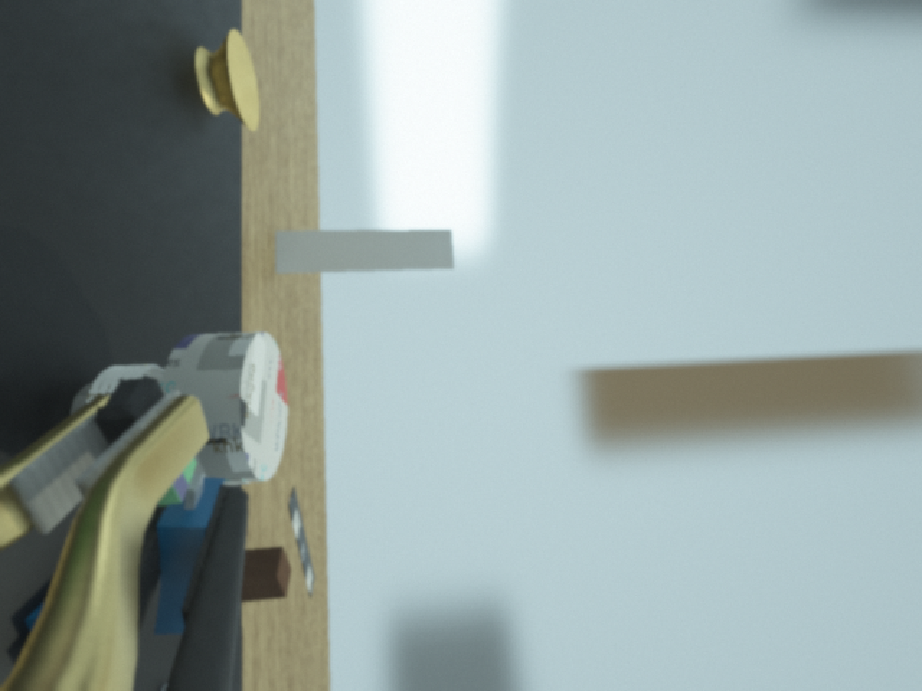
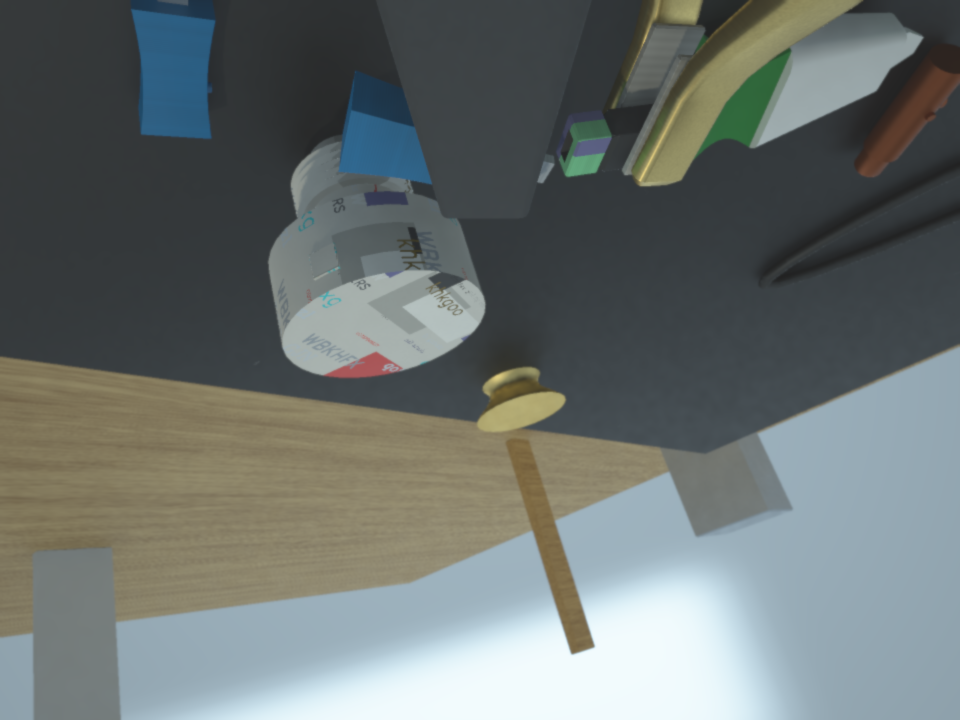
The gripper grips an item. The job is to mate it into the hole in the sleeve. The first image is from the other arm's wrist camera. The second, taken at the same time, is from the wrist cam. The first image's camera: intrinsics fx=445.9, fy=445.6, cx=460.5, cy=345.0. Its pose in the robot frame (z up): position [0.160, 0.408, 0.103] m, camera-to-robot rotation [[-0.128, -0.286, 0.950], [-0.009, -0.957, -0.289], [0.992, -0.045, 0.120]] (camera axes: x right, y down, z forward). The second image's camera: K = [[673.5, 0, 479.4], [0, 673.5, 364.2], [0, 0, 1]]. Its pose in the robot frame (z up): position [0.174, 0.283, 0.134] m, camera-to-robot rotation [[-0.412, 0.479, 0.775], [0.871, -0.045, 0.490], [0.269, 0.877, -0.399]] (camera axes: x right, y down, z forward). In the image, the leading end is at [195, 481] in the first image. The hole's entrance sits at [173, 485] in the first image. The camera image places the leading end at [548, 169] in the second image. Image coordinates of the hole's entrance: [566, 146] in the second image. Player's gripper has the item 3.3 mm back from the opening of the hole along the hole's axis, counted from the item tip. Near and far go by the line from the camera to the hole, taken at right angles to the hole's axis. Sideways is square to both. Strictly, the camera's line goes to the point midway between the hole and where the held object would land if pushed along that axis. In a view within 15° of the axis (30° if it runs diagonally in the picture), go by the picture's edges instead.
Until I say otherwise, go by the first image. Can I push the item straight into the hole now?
Not yet. Tilt the item's rear end 19 degrees right, pivoting on its leading end. Shift the item 3.5 mm left and 1.7 mm to the near side. Then push it straight in.
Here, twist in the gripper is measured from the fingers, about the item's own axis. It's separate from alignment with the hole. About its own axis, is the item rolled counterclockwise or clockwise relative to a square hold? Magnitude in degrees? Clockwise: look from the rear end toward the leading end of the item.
0 degrees
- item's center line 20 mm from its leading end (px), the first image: [190, 552]
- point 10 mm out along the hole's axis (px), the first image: [189, 515]
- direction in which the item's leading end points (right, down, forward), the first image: [0.26, -0.90, -0.35]
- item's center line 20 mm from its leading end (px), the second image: [441, 144]
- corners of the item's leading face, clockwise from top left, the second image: [554, 156], [554, 163], [542, 183], [542, 175]
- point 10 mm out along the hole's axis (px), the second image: [513, 153]
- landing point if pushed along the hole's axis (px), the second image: [565, 167]
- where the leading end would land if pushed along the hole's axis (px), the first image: [189, 470]
